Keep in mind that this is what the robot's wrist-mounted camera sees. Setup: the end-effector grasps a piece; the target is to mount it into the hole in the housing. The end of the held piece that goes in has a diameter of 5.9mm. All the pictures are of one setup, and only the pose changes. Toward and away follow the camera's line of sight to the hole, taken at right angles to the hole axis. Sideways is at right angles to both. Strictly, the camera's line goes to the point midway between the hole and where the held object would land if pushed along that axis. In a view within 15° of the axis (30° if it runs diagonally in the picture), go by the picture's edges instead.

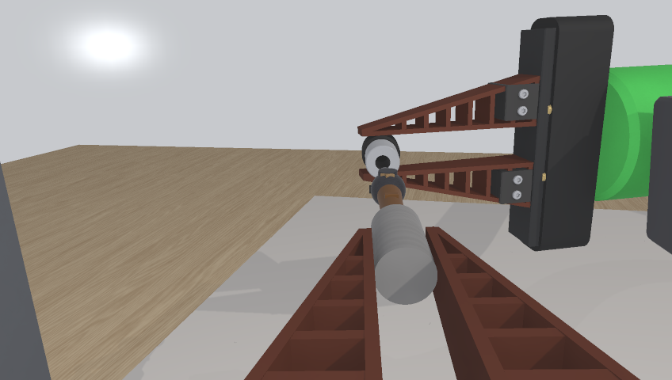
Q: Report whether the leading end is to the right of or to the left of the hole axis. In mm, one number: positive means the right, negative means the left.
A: 0.0

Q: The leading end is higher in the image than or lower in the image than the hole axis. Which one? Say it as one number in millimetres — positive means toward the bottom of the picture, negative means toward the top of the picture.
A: 0.0

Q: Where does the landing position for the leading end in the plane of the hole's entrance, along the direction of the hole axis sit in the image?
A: [382, 162]

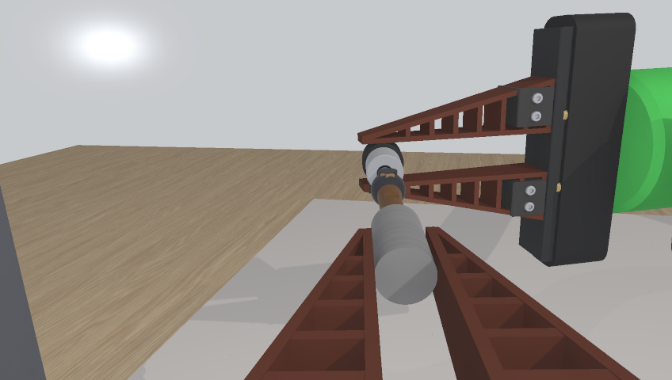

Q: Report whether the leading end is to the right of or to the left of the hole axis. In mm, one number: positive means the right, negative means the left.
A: -0.1

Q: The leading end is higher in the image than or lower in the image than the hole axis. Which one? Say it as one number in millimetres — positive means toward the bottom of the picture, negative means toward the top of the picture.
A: -0.1

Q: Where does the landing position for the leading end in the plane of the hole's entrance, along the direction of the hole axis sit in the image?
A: [384, 173]

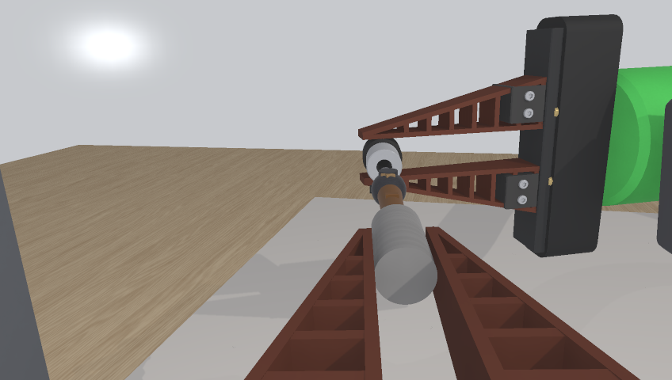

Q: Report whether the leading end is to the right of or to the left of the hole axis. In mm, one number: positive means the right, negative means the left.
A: -0.1

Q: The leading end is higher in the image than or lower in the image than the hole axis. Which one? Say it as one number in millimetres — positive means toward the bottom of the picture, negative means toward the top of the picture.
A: -0.2

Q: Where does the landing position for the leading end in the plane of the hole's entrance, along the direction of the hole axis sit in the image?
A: [384, 166]

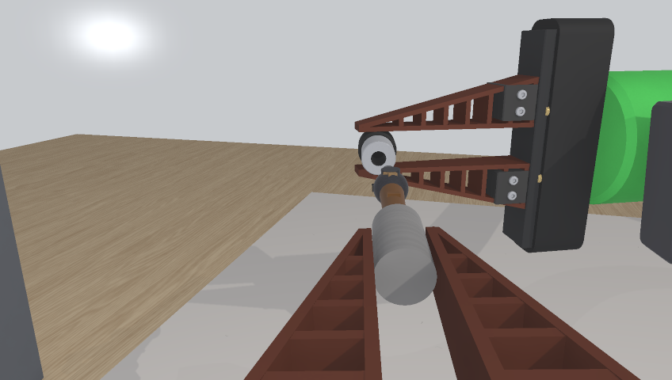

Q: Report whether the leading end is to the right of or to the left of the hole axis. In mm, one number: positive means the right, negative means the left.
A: 3.3

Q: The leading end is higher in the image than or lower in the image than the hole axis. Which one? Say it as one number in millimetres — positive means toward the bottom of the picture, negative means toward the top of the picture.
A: 1.0

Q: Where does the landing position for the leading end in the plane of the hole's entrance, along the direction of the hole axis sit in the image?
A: [385, 160]

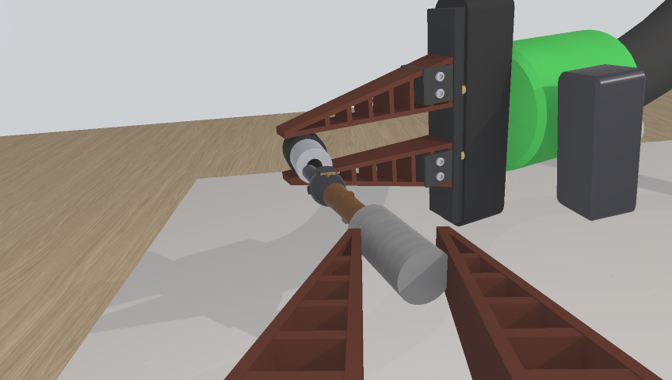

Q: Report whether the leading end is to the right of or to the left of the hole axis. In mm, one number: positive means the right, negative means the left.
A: -3.6

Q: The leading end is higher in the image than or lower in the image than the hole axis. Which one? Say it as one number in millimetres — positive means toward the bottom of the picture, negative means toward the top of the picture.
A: -0.4

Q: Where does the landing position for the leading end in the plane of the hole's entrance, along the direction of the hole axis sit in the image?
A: [305, 166]

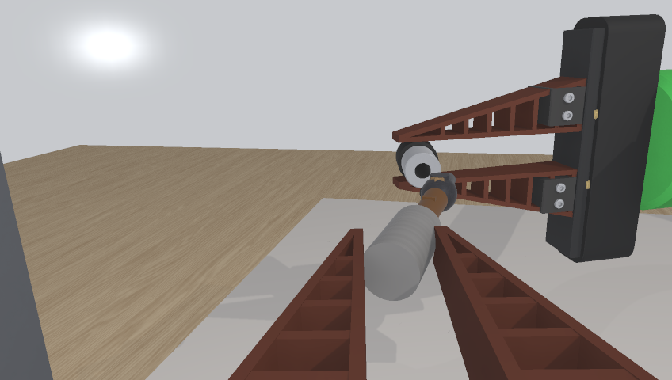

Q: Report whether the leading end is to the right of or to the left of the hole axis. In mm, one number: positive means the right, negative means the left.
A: 7.1

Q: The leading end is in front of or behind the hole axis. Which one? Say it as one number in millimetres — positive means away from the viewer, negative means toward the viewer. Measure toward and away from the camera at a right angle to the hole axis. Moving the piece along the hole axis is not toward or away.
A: 5.1

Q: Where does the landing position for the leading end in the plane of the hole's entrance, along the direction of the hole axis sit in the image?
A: [443, 172]

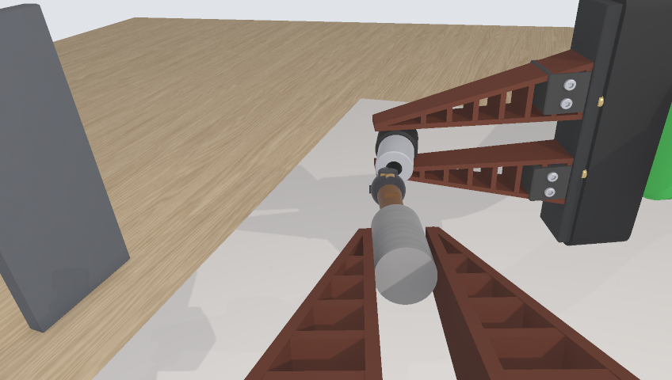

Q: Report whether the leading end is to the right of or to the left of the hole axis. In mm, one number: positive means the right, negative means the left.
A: -3.3

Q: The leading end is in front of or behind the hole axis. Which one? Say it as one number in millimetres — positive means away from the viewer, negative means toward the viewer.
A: 2.5

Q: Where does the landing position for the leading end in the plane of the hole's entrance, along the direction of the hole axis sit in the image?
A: [385, 172]

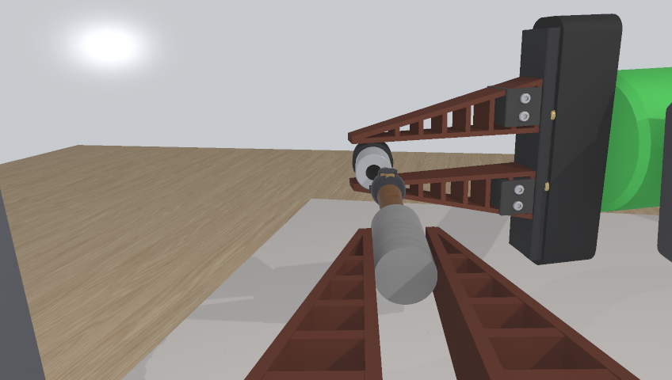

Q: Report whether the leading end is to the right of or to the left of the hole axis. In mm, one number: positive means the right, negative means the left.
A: 4.4

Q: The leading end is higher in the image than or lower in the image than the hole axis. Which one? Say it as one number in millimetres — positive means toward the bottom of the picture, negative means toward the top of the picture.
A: -0.4

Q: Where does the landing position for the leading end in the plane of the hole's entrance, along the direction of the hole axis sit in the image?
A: [384, 171]
